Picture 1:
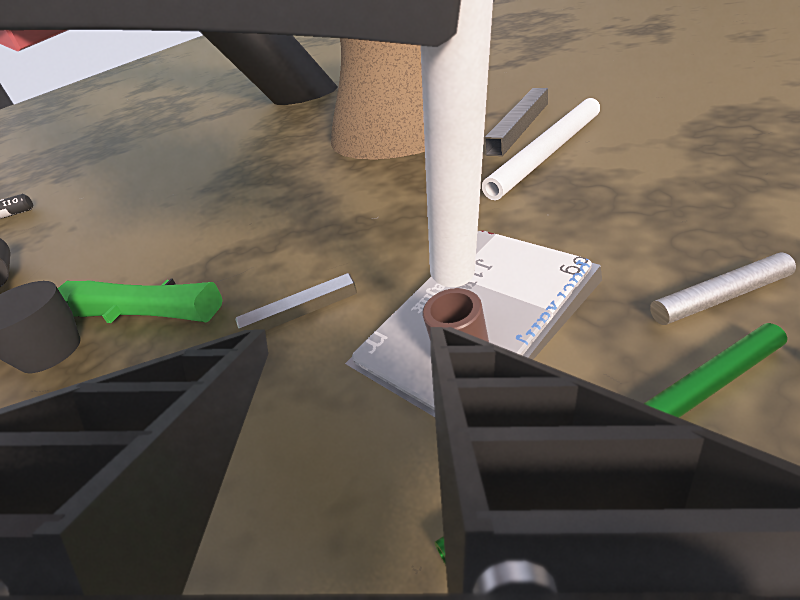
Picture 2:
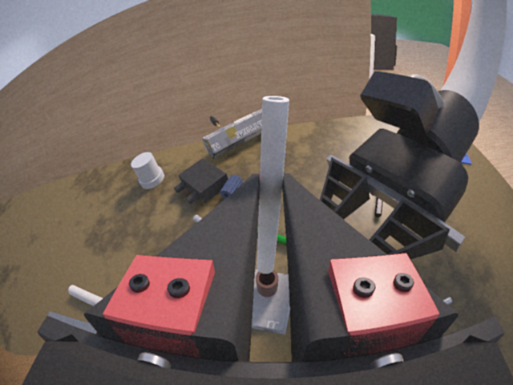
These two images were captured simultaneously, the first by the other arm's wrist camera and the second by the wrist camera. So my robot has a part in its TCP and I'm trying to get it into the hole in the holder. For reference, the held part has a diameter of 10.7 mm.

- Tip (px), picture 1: (452, 269)
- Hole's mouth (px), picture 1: (451, 307)
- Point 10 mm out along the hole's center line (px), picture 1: (444, 278)
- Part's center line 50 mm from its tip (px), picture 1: (454, 63)
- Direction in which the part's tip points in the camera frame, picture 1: [0.08, 0.61, 0.79]
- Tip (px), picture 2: (265, 267)
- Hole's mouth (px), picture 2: (267, 277)
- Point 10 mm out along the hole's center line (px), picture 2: (266, 271)
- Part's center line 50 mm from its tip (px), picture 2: (269, 203)
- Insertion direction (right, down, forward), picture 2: [0.05, 0.68, 0.73]
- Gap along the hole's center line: 12.5 mm
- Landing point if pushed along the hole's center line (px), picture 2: (265, 274)
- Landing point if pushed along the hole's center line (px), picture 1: (460, 306)

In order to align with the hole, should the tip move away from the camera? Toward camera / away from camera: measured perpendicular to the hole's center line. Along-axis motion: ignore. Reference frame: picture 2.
No

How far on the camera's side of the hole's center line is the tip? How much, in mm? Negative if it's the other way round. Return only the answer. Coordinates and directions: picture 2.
-2.3

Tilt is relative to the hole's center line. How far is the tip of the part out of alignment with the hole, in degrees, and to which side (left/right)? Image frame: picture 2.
4 degrees, left

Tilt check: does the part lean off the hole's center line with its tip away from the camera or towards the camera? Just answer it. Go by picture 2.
Towards

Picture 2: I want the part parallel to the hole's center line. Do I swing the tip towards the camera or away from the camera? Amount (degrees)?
Away, 13 deg
